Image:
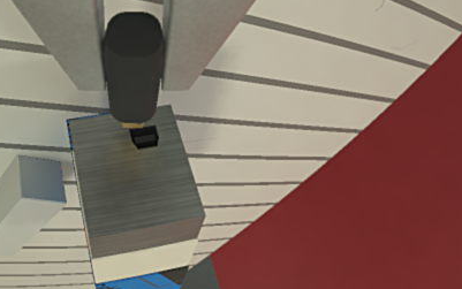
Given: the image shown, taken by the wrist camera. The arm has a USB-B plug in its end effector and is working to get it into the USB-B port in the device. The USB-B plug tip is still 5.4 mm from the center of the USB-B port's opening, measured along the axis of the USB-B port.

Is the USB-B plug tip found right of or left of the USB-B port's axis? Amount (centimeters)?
0.41 cm left

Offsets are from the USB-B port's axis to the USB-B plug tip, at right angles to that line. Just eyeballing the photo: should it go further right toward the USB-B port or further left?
It should go further right.

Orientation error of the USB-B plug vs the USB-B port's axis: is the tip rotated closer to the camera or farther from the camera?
farther

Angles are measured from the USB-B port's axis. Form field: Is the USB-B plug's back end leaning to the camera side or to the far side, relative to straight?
The back end leans 17° to the camera side.

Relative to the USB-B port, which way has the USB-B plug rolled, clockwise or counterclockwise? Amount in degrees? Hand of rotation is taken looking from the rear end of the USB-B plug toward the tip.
12° clockwise

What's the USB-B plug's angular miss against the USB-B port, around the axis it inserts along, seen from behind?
12 degrees clockwise

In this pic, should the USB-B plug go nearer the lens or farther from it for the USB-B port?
Nearer

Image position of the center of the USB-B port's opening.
[145, 137]

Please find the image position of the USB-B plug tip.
[132, 116]

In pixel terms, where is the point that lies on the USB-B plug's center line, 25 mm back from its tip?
[133, 85]

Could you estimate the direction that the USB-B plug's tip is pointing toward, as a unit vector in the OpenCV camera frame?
[-0.01, 0.38, 0.93]

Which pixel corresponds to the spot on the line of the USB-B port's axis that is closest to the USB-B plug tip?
[145, 127]

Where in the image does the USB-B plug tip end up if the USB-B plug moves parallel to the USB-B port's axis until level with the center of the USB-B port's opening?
[132, 126]
